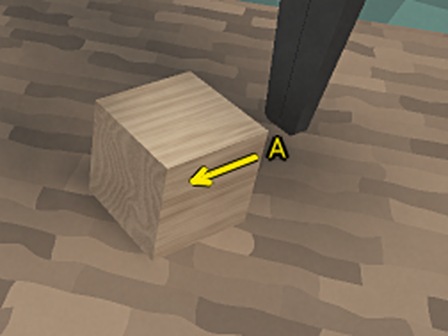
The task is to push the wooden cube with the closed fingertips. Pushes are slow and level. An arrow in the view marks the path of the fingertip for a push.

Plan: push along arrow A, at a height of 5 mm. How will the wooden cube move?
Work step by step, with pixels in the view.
The push goes from [255, 157] to [193, 181].
In the view, it goes mostly left.
The center of mass is at [171, 162]. Projected to the push's height, it's at [167, 190].
The push's line passes through the center of mass.
Pushing left, through the center of mass, slides it with almost no turn.
Answer: It slides along with almost no turn.
